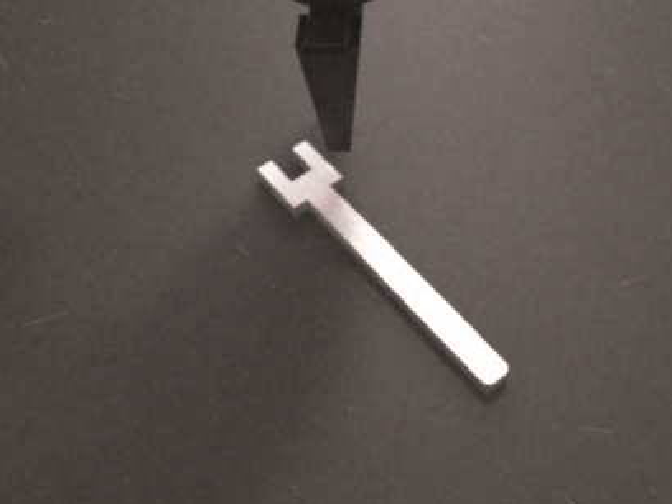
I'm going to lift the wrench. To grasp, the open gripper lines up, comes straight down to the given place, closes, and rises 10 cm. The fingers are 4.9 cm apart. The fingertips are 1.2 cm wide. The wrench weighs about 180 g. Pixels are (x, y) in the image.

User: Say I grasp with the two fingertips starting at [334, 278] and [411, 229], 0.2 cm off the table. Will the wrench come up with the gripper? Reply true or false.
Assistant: true
